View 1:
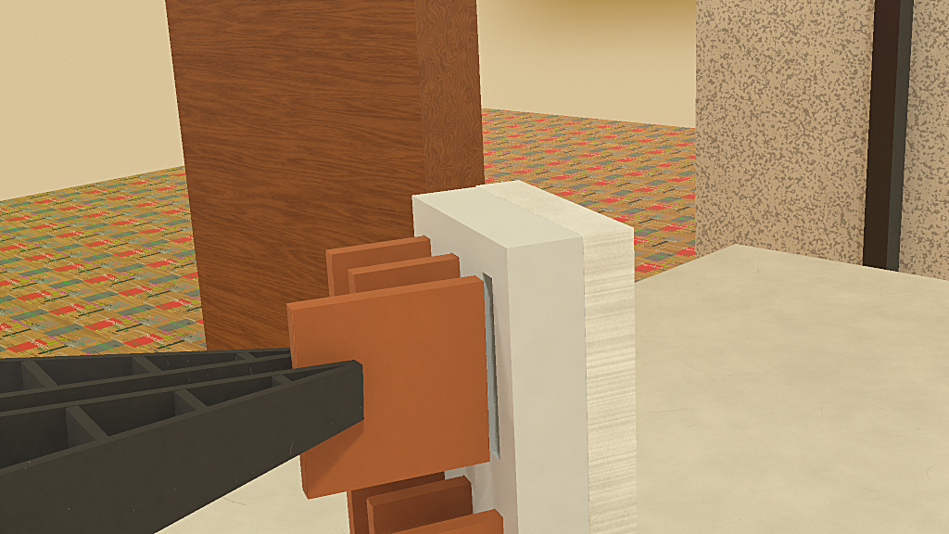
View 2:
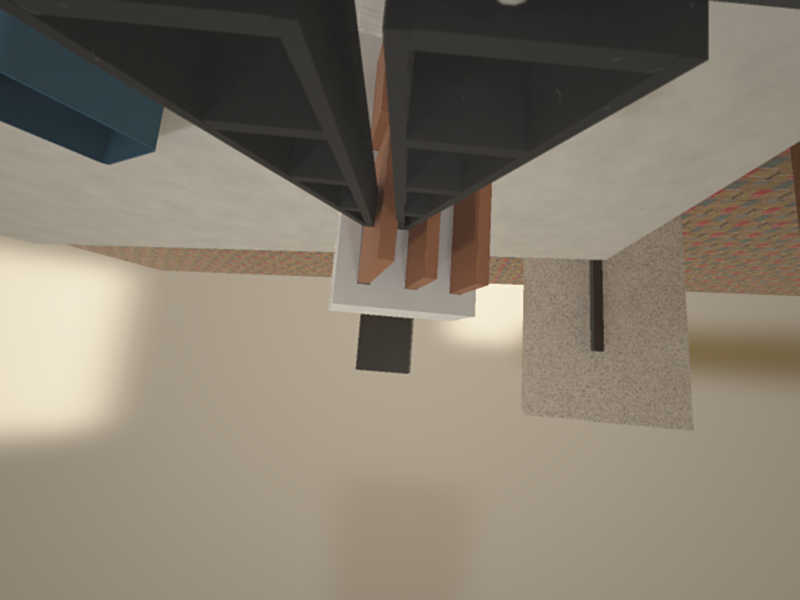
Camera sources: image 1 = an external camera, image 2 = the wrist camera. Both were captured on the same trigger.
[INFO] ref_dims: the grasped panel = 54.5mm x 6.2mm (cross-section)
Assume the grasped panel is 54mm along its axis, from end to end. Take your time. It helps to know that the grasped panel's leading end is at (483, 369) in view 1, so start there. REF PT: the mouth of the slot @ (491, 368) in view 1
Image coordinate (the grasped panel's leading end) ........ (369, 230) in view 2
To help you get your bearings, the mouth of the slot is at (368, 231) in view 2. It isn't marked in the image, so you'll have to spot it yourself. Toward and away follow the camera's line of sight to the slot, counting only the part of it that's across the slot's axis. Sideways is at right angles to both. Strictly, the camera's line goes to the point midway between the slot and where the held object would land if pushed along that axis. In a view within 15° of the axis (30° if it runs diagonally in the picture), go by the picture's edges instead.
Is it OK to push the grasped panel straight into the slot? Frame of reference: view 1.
Yes. It's lined up and straight, so push it straight in.
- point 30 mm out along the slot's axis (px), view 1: (391, 387)
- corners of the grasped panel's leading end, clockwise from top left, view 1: (475, 275), (484, 281), (490, 461), (482, 453)
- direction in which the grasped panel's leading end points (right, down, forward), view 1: [0.93, -0.14, 0.34]
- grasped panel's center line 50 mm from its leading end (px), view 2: (390, 191)
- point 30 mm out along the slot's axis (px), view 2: (378, 211)
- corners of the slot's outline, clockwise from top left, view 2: (366, 180), (379, 183), (370, 285), (356, 283)
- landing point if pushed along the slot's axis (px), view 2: (368, 231)
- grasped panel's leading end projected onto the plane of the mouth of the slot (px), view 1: (491, 368)

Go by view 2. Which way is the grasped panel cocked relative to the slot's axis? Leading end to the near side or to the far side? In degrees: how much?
0°
